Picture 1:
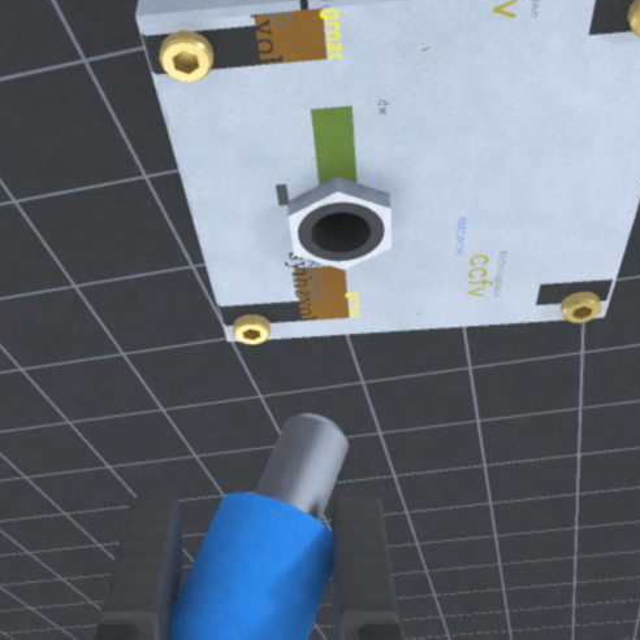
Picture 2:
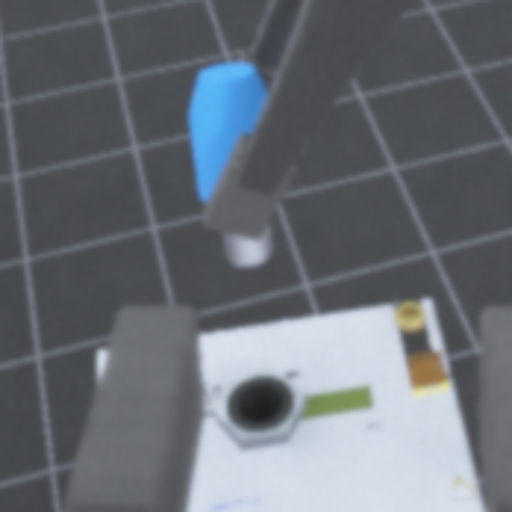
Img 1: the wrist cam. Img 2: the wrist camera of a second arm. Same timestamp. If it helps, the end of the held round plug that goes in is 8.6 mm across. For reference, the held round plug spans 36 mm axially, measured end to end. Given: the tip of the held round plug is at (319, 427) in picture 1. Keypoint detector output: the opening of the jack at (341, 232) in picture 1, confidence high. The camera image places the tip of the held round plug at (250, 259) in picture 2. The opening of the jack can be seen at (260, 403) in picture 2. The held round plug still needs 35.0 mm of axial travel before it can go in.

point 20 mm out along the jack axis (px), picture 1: (347, 337)
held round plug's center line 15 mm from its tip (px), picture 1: (276, 533)
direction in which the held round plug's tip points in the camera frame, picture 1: [0.36, -0.75, 0.56]
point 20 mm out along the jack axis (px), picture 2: (250, 333)
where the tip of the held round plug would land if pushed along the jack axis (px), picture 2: (268, 385)
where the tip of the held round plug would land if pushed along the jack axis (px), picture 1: (313, 226)

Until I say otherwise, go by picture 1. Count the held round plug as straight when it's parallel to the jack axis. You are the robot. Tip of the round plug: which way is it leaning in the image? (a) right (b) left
a

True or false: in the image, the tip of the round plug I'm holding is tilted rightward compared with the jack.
True

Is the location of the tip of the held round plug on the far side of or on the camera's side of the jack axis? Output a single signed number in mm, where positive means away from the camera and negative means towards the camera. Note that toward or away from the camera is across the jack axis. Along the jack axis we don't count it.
-2

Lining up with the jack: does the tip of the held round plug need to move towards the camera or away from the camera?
away

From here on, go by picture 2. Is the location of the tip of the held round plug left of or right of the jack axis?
right

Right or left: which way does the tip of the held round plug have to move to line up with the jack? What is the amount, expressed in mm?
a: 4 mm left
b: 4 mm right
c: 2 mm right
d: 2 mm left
d
